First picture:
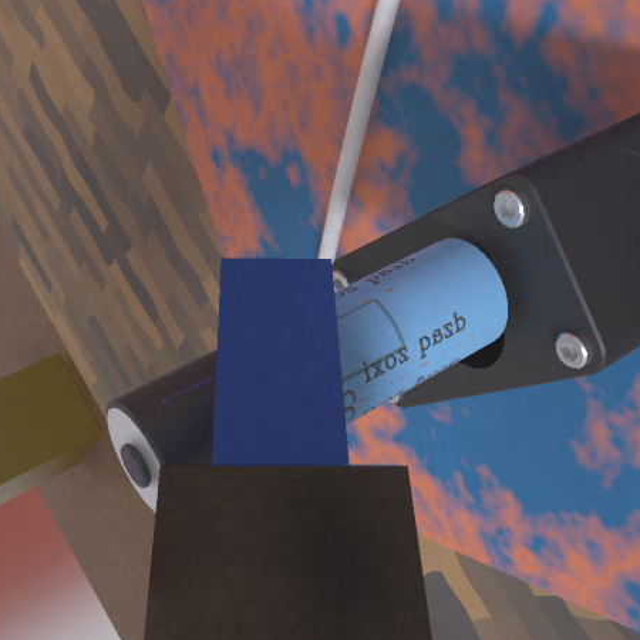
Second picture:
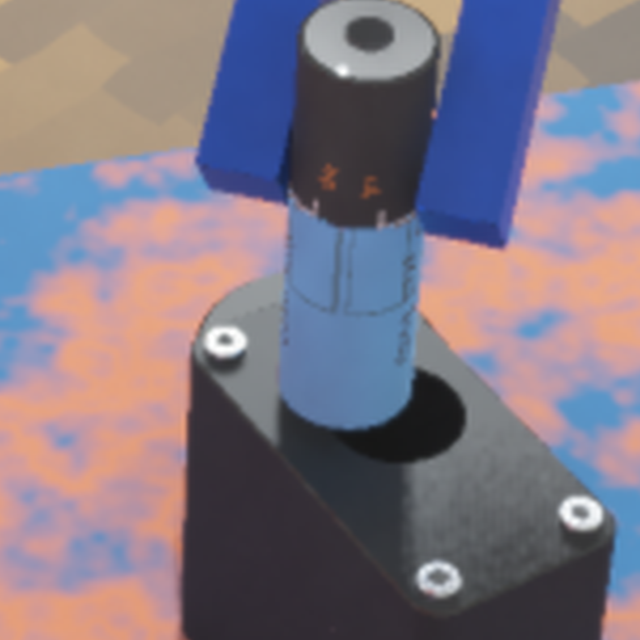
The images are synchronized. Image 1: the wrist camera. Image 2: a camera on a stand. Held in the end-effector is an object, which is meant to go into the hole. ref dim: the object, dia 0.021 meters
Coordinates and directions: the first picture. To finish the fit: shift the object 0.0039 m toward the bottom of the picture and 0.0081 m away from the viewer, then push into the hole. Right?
Yes. It's already straight, so go ahead.
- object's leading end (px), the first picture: [466, 291]
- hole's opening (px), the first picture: [461, 316]
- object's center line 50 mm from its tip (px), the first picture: [246, 407]
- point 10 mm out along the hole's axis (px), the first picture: [424, 337]
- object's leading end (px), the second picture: [344, 383]
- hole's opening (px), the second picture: [396, 413]
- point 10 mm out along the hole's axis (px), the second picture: [399, 366]
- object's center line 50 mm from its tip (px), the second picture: [361, 141]
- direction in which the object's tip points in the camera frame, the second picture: [-0.02, 0.81, 0.58]
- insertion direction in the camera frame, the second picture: [-0.02, 0.81, 0.58]
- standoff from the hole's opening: 0.0024 m
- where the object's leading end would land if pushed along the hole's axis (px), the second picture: [343, 394]
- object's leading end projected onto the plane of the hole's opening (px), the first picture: [475, 286]

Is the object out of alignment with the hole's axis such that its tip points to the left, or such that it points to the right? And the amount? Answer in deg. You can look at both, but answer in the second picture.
0.0°
